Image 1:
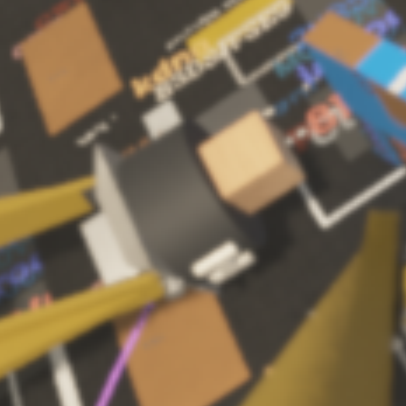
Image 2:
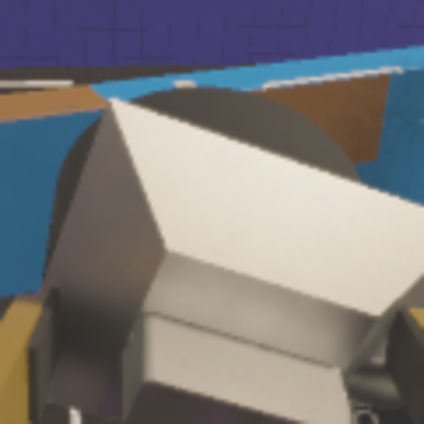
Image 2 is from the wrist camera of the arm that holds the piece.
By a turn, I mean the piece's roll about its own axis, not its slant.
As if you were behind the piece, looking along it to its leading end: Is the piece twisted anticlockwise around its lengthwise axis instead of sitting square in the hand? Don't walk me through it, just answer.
no
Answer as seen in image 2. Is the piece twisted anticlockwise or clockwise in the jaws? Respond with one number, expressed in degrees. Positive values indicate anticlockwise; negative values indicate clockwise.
-19
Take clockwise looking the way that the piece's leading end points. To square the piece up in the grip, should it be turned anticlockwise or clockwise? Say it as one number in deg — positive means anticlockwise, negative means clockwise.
19
